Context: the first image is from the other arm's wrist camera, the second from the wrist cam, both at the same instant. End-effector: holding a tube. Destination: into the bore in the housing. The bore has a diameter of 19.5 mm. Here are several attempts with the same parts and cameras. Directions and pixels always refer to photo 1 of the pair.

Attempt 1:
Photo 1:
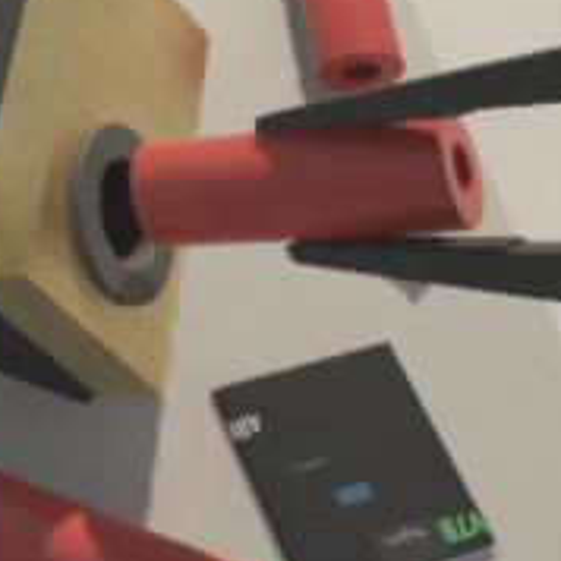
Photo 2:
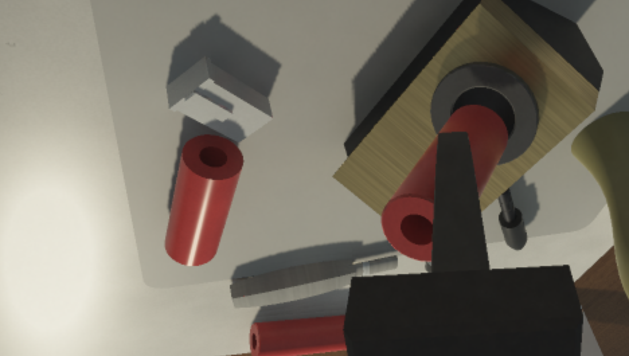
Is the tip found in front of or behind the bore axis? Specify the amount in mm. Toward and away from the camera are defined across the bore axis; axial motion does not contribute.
Behind, 0.1 mm
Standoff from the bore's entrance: 6.2 mm

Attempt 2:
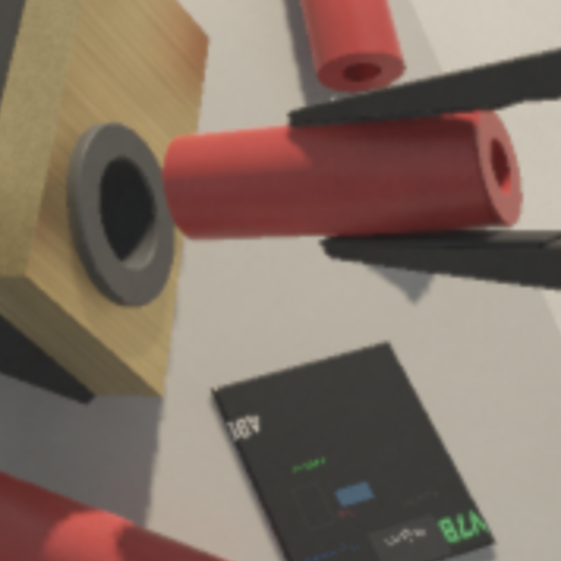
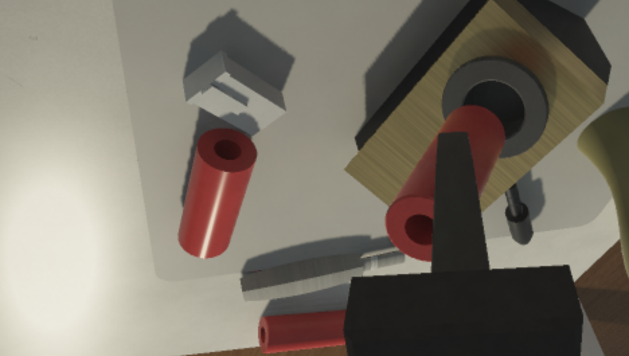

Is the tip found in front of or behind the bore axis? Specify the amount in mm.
Behind, 3.1 mm
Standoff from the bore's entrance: 11.5 mm

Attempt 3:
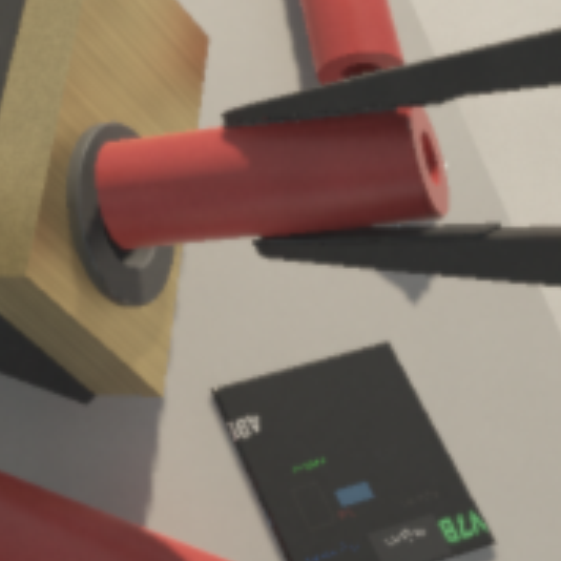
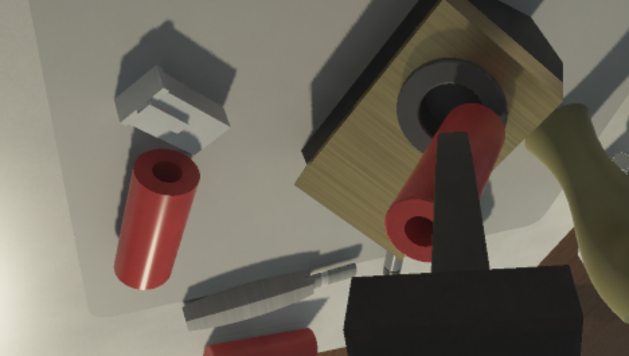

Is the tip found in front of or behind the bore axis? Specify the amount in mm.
In front, 7.8 mm
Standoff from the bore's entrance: 3.2 mm
